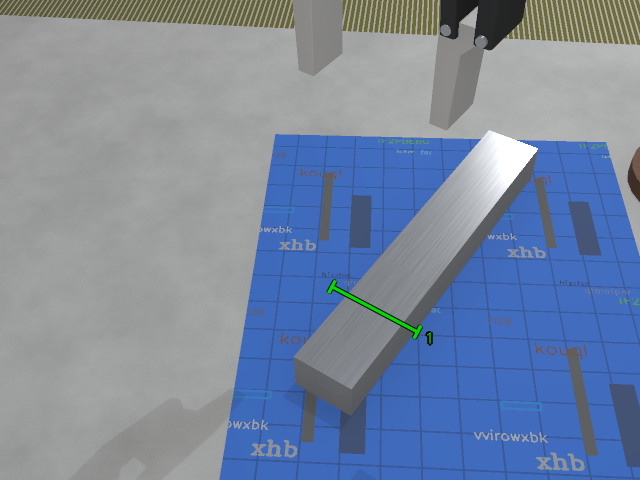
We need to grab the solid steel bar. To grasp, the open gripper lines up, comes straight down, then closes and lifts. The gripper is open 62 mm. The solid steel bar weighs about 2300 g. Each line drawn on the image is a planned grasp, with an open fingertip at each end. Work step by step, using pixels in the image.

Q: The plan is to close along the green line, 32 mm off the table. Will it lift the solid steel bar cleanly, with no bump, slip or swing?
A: Open fingertips: [332, 286] and [417, 331]
Way in: clear.
Between the pads: nothing. They close 4 mm short of it.
Answer: No
